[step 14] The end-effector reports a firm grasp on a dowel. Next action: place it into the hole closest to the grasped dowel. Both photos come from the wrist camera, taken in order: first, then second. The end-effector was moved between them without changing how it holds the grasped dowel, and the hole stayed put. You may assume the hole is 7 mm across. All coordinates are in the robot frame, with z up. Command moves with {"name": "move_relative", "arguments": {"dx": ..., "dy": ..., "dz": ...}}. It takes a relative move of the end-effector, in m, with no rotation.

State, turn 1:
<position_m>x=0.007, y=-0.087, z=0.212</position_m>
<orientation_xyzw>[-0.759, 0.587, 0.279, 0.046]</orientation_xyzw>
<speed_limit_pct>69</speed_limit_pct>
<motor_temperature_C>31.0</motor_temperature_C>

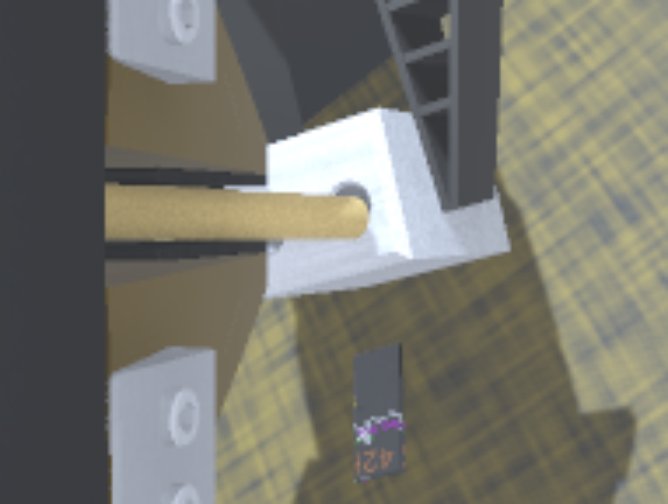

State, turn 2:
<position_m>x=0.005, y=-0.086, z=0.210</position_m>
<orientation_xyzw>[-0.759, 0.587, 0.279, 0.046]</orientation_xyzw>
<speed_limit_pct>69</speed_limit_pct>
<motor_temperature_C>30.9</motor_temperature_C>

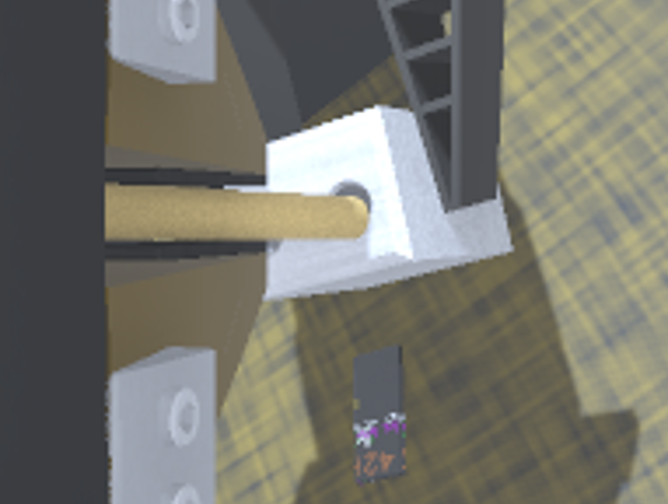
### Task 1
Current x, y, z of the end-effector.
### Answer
x=0.005, y=-0.086, z=0.210
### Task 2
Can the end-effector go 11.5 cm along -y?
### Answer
{"name": "move_relative", "arguments": {"dx": 0.000, "dy": -0.115, "dz": 0.000}}
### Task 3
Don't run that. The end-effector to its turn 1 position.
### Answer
{"name": "move_relative", "arguments": {"dx": 0.002, "dy": -0.001, "dz": 0.002}}
